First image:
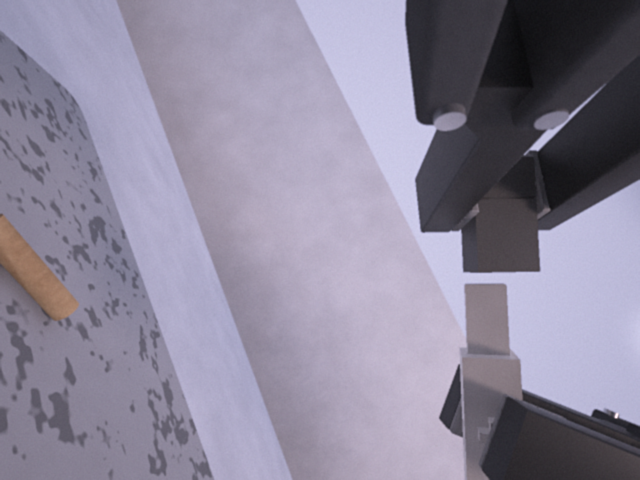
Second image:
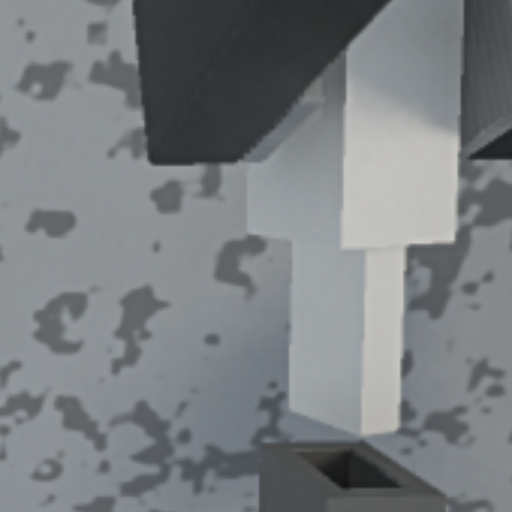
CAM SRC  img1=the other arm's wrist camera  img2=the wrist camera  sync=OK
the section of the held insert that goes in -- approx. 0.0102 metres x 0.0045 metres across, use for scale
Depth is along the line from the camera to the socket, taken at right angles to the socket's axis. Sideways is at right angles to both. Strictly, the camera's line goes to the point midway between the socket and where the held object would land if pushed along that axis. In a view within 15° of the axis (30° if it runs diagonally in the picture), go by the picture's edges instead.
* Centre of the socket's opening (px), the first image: [499, 272]
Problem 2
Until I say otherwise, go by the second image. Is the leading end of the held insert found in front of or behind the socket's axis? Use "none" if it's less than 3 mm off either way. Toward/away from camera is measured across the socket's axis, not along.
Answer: Behind
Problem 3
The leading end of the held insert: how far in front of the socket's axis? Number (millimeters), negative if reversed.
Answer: -5.3
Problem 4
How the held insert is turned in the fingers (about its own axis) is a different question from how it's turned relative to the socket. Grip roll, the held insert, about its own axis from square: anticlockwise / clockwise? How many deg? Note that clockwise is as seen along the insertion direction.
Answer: Anticlockwise, 18°
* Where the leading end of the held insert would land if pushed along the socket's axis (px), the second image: [340, 450]
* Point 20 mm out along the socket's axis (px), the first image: [503, 346]
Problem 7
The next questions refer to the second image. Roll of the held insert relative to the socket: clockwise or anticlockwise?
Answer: Anticlockwise
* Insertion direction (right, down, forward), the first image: [-0.02, -1.00, 0.07]
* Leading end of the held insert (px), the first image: [484, 283]
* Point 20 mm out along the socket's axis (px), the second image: [352, 257]
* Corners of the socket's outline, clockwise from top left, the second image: [294, 449], [350, 448], [405, 486], [343, 487]
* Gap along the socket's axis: 3.0 mm
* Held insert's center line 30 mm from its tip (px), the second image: [350, 114]
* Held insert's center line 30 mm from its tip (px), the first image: [489, 398]
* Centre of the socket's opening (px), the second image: [346, 467]
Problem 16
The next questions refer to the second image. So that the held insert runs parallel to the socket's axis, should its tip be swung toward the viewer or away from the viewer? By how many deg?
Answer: 0°
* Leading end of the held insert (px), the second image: [341, 420]
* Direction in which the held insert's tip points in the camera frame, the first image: [-0.02, -1.00, 0.07]
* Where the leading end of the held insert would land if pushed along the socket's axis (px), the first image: [484, 272]
